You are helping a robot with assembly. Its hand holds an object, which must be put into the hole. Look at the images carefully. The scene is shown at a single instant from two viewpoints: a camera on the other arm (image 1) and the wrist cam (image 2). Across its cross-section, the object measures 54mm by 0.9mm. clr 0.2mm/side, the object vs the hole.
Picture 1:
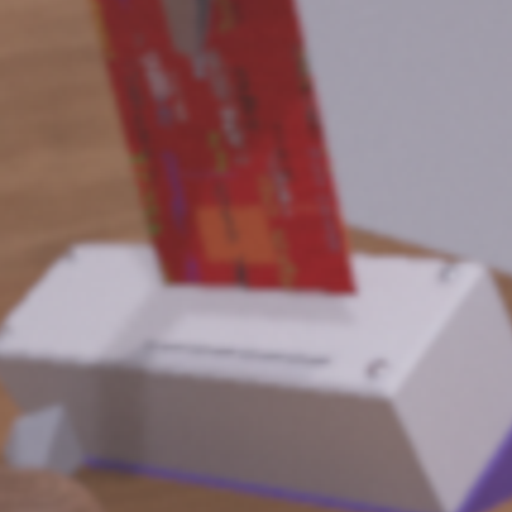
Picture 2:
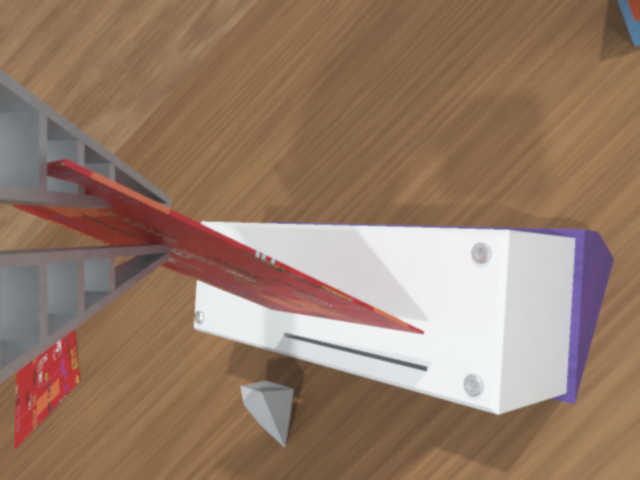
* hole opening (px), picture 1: [231, 352]
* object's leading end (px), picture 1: [256, 290]
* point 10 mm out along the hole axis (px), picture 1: [212, 318]
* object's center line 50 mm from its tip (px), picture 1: [203, 66]
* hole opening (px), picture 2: [346, 349]
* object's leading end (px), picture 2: [338, 319]
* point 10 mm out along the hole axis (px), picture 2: [320, 352]
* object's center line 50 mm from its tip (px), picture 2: [181, 251]
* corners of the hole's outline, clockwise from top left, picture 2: [285, 332], [424, 365], [423, 371], [285, 337]
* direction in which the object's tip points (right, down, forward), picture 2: [0.66, 0.36, 0.66]
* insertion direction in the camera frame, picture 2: [0.72, 0.05, 0.69]
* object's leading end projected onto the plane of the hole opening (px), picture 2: [363, 317]
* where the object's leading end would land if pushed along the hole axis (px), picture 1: [274, 324]
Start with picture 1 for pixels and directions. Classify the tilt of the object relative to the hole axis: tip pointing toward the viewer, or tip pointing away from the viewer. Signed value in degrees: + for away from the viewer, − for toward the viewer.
-12
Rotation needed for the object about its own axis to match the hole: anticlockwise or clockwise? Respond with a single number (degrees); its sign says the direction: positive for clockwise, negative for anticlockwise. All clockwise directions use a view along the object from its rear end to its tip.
1
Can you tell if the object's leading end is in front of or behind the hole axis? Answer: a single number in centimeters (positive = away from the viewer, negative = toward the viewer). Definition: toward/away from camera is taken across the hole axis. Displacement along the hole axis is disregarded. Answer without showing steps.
0.16
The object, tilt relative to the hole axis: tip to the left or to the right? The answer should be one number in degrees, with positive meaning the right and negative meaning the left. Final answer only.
-15
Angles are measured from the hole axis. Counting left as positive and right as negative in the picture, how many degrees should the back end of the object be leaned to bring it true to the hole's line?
15°
